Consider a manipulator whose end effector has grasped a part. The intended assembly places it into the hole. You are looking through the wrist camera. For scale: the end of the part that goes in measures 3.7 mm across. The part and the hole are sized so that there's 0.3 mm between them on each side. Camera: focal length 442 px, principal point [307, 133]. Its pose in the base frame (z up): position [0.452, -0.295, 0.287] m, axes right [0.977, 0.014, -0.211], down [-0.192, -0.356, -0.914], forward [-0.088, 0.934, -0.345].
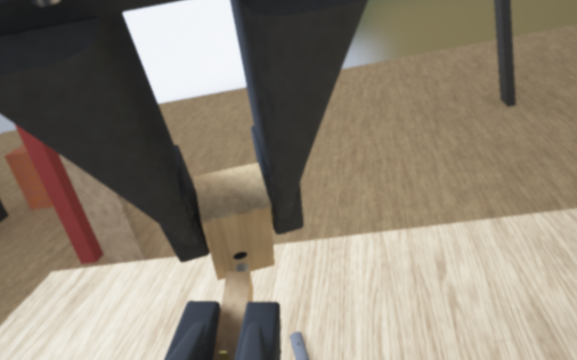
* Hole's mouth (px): [240, 255]
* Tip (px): [242, 265]
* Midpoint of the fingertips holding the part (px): [234, 328]
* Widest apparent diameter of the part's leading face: 12 px
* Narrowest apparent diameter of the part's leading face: 6 px
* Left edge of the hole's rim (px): [233, 257]
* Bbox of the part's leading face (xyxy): [236, 262, 248, 268]
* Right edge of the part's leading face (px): [248, 265]
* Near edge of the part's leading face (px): [241, 262]
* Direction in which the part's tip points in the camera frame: [0.01, -0.72, 0.70]

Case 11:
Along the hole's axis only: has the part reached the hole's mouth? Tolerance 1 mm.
Yes
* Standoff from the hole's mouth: 1 mm
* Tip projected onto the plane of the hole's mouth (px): [242, 263]

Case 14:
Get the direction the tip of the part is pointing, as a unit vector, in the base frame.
[0.09, 0.91, 0.41]

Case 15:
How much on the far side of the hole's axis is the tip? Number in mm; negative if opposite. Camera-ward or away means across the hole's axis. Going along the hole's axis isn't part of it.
5

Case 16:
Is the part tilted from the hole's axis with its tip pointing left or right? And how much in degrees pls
18 deg right

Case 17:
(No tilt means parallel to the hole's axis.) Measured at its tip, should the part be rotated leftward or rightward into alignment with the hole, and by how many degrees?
Leftward, 18°

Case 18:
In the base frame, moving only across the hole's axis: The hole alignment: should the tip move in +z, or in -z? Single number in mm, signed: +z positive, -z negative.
4
